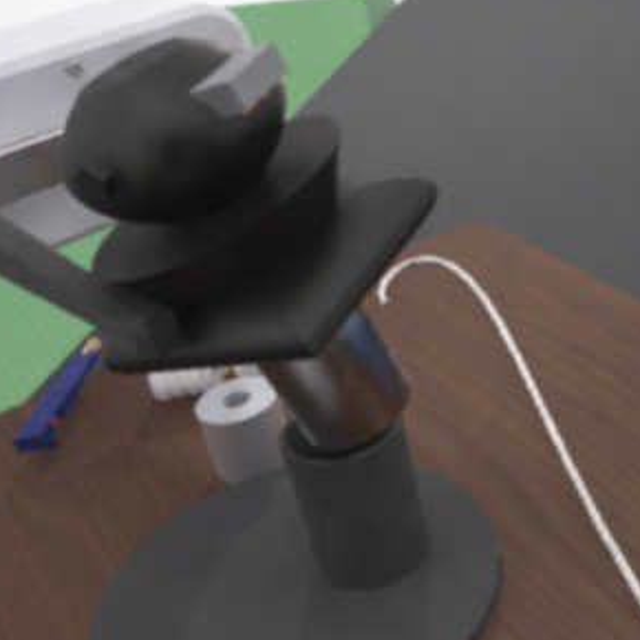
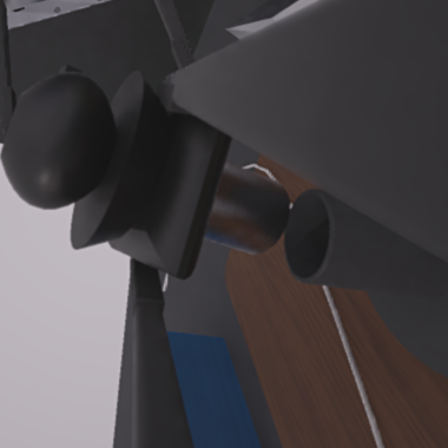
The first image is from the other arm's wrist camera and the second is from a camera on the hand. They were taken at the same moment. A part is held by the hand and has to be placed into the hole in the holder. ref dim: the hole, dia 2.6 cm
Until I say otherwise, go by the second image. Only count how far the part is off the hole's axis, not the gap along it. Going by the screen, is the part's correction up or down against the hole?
The correction is down on the screen.
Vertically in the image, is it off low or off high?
High
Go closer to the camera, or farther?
Closer.
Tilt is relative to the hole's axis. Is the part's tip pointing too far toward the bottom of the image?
Yes
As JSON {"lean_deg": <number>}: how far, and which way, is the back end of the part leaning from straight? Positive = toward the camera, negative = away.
{"lean_deg": 13}
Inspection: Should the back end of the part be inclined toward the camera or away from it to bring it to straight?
The back end should be inclined 13° away from the camera.
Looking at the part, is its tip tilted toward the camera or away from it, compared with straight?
away
